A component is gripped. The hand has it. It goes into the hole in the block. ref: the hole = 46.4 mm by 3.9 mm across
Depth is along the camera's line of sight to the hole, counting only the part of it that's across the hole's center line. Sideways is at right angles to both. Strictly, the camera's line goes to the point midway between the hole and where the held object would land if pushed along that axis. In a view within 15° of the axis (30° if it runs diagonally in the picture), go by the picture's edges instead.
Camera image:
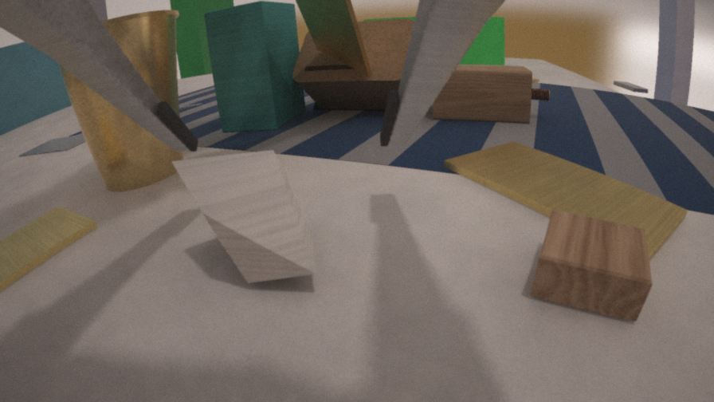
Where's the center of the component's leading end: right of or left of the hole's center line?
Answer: Right

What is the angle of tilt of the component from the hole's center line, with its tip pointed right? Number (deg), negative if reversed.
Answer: -9.6

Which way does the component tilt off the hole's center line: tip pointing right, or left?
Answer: Left

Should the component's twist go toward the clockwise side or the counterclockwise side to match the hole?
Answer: counterclockwise

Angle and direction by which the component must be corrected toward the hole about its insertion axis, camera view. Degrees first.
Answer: 26.7° counterclockwise

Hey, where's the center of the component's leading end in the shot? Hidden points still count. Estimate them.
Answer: (343, 60)

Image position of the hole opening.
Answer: (335, 67)

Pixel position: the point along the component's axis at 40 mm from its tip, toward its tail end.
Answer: (327, 16)

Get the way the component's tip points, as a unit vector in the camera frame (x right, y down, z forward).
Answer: [0.20, 0.34, 0.92]

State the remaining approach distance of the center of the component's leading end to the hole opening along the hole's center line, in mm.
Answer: 2.0 mm

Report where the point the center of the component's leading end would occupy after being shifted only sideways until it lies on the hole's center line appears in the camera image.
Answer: (333, 65)

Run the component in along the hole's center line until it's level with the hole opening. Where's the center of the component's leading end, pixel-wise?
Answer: (344, 62)

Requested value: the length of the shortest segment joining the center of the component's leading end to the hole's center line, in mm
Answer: 7.1 mm
